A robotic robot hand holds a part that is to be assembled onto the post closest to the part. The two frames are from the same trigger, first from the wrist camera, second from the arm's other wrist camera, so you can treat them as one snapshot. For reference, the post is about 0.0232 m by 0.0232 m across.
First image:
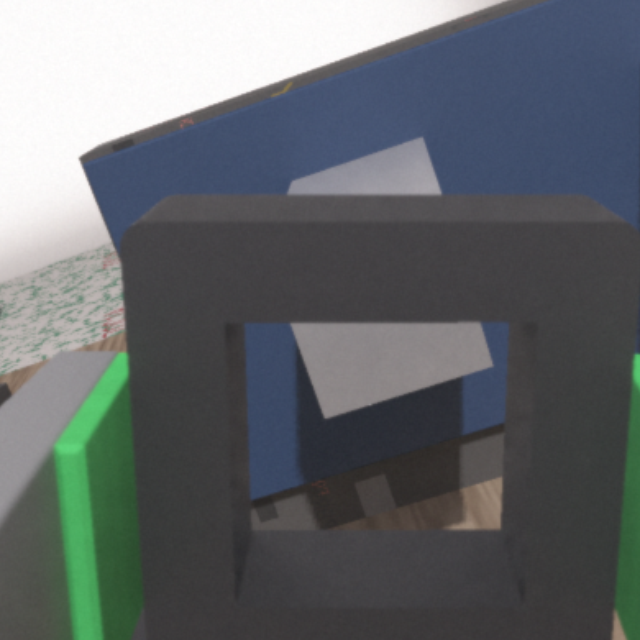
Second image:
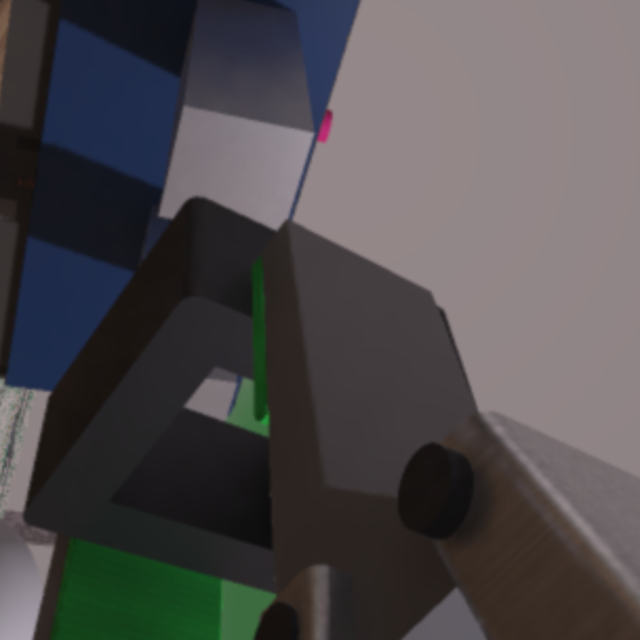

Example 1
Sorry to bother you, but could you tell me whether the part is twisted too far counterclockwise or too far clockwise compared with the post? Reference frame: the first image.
Clockwise
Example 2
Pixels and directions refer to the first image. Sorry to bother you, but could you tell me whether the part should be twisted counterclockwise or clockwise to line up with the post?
Counterclockwise
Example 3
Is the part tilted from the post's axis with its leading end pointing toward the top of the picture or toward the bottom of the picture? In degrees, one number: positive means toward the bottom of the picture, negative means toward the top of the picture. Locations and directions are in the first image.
+2
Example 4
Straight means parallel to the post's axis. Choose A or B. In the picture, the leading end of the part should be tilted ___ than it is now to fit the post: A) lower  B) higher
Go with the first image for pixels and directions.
B
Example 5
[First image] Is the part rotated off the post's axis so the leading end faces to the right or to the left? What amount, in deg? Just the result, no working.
left, 1 degree
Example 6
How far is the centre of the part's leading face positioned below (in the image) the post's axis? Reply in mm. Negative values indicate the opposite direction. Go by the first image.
-2
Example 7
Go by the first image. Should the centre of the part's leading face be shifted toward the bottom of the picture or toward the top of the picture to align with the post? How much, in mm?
down, 2 mm
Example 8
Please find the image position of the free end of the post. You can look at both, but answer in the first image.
(381, 310)
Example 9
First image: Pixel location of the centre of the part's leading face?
(376, 410)
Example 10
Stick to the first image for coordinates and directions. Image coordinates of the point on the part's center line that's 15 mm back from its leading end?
(379, 460)
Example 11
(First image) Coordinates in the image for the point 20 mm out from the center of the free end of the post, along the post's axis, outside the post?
(382, 353)
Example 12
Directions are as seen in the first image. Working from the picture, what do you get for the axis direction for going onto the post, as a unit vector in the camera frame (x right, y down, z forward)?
[0.01, -0.39, 0.92]
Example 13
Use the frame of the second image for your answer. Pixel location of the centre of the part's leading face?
(247, 356)
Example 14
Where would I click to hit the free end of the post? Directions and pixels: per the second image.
(235, 175)
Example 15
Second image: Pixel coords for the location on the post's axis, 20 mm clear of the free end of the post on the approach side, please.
(233, 240)
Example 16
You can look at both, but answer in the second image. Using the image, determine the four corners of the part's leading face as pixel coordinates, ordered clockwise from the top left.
(192, 189), (451, 310), (291, 486), (43, 402)
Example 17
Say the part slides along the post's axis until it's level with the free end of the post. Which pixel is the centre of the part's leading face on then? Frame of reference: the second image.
(247, 176)
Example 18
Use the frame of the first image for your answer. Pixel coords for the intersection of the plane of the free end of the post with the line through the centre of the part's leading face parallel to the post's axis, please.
(374, 294)
